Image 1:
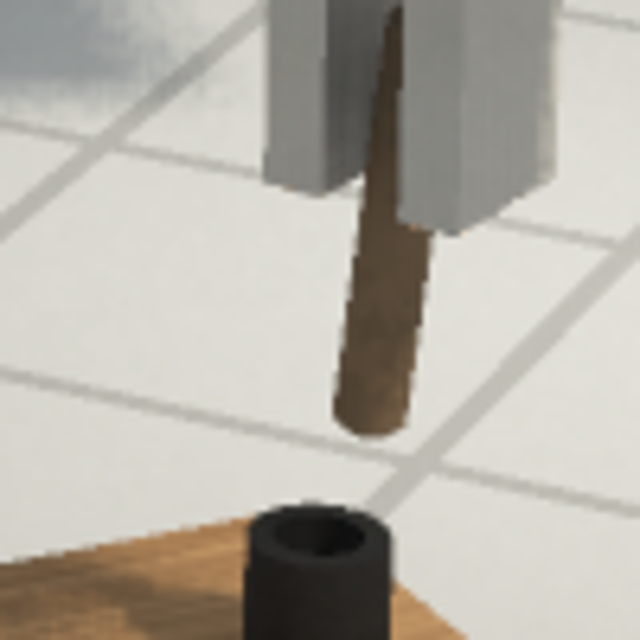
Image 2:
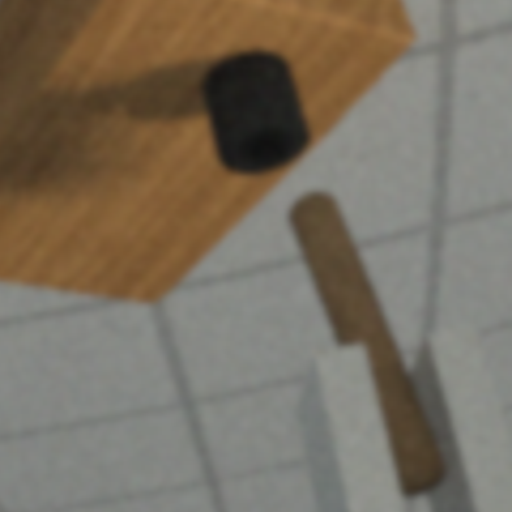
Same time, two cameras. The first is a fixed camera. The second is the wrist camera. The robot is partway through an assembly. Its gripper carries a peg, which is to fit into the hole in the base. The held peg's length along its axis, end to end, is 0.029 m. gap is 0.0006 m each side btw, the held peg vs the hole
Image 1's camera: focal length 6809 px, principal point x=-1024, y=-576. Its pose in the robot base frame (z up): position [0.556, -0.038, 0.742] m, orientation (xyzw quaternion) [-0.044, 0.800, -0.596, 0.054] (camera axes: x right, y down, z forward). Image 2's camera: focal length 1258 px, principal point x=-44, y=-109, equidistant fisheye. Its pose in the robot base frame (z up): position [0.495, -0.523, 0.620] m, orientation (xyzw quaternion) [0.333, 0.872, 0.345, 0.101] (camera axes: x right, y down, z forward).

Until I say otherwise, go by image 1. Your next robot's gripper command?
Swing the peg's rear end 6 deg to the left and 4 deg away from the viewer, pivoting on its tip. Shift the peg 2.8 mm to the left. Then push it straight in.
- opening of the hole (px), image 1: x=319, y=535
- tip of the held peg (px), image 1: x=367, y=427
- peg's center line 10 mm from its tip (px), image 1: x=388, y=284
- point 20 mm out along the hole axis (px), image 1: x=326, y=238
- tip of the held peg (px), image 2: x=308, y=201
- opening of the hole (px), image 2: x=263, y=146
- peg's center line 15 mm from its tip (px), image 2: x=367, y=344
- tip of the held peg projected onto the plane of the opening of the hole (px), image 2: x=290, y=134
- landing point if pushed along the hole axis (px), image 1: x=364, y=538
